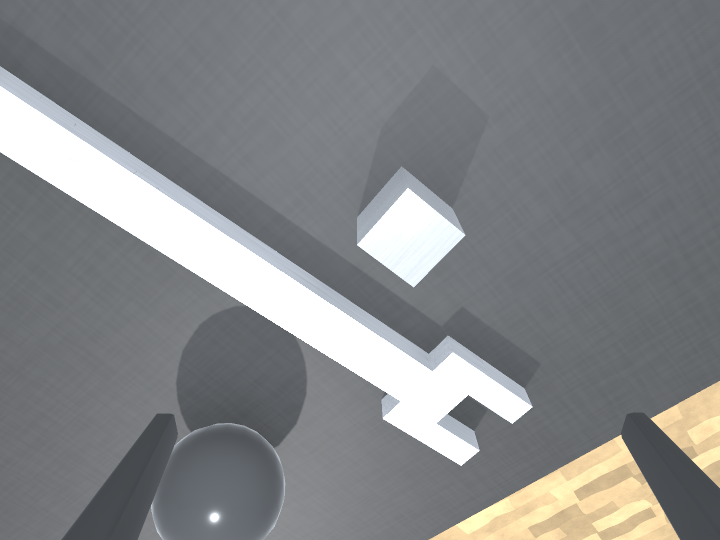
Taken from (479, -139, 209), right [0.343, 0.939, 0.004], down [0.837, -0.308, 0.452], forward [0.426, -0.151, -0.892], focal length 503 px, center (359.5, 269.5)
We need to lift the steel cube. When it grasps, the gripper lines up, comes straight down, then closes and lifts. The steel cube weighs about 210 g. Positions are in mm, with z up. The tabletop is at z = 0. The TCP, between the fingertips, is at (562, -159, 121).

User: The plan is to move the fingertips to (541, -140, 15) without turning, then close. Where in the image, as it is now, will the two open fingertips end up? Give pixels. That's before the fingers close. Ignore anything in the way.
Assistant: (278, 179) and (540, 180)

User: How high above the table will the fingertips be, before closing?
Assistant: 15 mm

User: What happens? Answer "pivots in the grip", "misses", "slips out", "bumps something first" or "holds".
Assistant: slips out

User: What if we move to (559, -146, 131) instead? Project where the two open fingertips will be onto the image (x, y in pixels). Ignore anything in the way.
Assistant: (212, 430) and (709, 430)

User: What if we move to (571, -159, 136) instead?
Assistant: (175, 504) and (660, 503)
